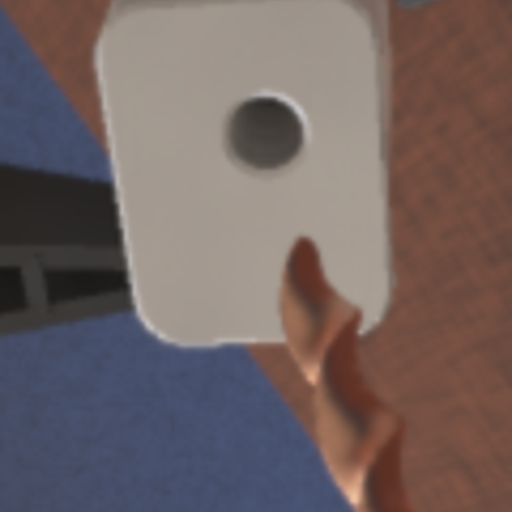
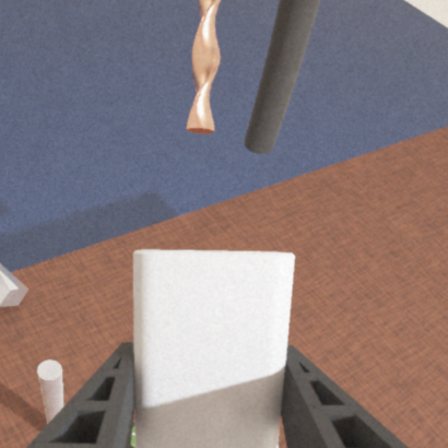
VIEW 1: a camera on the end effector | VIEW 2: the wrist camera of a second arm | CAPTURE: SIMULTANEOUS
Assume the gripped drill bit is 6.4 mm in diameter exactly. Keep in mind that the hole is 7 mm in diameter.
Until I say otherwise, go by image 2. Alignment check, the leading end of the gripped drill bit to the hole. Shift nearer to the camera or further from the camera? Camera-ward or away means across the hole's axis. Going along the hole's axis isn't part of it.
nearer

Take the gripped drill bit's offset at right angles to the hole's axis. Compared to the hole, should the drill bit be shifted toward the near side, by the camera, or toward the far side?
Toward the near side, 4 mm.

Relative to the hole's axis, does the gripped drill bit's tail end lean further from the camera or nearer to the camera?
further

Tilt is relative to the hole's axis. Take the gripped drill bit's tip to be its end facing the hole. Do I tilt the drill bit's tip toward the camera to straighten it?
No.

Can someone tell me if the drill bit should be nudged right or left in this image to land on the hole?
It should be nudged left.

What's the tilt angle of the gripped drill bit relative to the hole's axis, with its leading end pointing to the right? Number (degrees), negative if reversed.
-3

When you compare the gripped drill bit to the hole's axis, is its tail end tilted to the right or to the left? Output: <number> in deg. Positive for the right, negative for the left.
+3
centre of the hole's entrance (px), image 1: (265, 136)
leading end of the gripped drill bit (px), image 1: (305, 270)
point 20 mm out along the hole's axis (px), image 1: (253, 226)
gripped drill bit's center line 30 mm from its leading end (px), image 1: (377, 475)
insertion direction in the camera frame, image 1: [0.03, -0.63, 0.78]
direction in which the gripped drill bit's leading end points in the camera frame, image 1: [-0.17, -0.65, 0.74]
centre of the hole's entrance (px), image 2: (192, 250)
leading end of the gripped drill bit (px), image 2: (200, 130)
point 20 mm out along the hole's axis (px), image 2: (194, 157)
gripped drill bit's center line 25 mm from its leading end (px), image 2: (209, 13)
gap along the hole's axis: 26 mm
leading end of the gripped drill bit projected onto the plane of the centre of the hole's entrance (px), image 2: (197, 250)
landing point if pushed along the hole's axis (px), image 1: (314, 147)

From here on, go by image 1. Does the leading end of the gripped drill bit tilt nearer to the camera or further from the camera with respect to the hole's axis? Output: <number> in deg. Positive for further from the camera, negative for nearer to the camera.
-1
